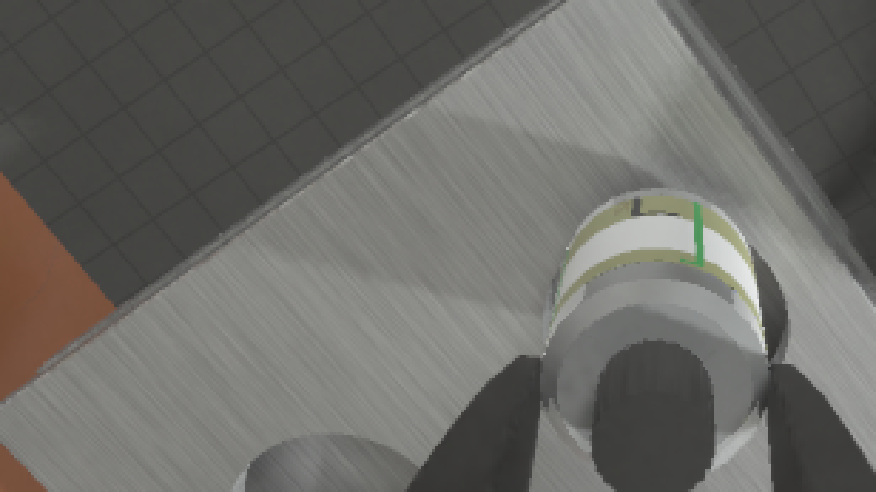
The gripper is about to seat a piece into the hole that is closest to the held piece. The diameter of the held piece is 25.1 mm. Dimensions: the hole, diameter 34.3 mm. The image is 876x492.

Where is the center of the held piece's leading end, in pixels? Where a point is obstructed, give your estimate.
(659, 272)
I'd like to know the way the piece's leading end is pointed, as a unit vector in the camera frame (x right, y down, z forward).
[-0.04, -0.34, 0.94]
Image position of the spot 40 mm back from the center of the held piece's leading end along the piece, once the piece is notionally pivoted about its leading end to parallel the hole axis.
(634, 417)
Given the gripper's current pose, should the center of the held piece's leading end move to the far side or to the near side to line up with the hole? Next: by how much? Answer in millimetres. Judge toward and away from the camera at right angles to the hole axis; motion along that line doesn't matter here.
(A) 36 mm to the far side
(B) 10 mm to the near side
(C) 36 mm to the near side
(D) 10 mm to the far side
D
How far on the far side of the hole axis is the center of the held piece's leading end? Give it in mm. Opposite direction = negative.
-10
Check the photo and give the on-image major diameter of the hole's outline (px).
246 px
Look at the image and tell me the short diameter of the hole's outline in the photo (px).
222 px
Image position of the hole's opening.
(665, 329)
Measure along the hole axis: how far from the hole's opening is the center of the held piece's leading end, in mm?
5 mm
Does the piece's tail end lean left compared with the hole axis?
No
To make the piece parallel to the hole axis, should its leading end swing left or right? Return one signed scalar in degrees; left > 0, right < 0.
-2.9
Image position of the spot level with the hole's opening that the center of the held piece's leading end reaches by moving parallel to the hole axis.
(661, 259)
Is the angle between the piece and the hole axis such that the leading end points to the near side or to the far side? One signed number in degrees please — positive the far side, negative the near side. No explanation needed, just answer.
0.8
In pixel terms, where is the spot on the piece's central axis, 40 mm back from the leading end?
(654, 415)
